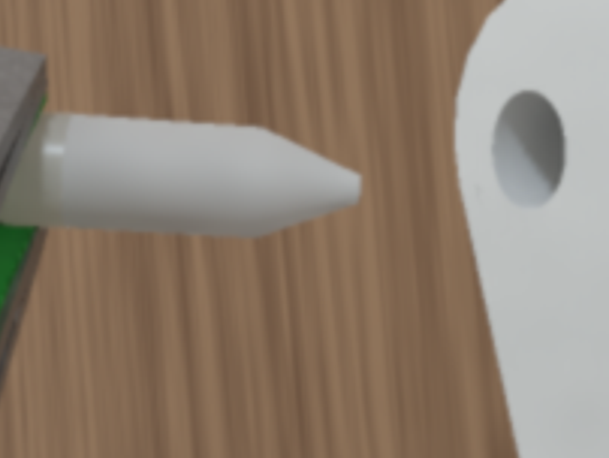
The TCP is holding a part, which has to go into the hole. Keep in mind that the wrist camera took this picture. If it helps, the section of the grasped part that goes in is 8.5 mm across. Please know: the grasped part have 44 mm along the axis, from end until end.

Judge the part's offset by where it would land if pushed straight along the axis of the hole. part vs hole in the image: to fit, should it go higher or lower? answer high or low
high
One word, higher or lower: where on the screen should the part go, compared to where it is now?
higher
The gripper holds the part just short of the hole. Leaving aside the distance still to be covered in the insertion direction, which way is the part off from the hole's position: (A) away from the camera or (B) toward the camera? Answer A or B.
A
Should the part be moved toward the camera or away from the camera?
toward the camera
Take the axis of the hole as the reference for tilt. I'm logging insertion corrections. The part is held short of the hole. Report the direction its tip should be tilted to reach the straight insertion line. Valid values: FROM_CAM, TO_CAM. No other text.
FROM_CAM
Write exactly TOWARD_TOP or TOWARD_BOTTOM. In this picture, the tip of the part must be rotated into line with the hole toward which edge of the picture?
TOWARD_TOP
